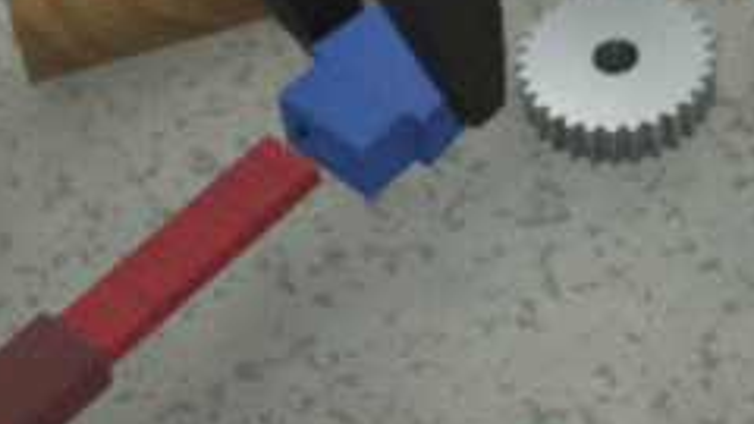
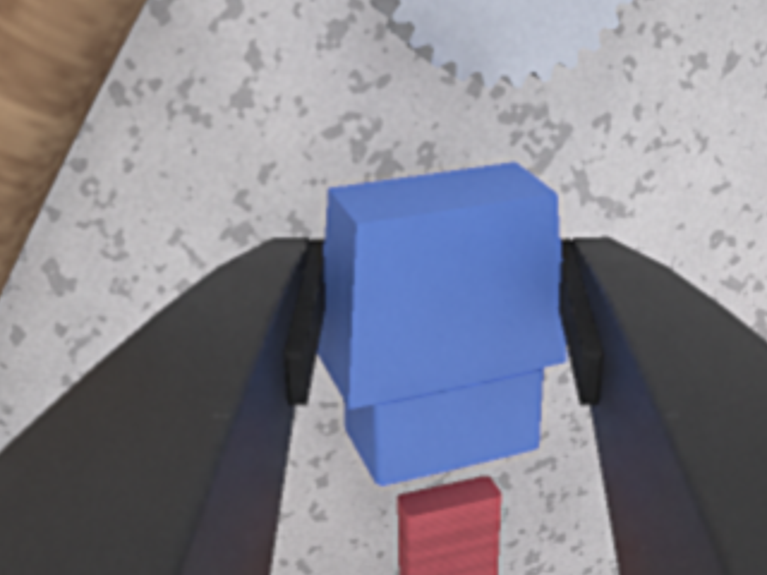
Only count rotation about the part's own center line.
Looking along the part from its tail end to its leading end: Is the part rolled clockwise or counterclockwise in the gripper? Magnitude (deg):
21° counterclockwise

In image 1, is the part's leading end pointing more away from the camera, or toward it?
toward
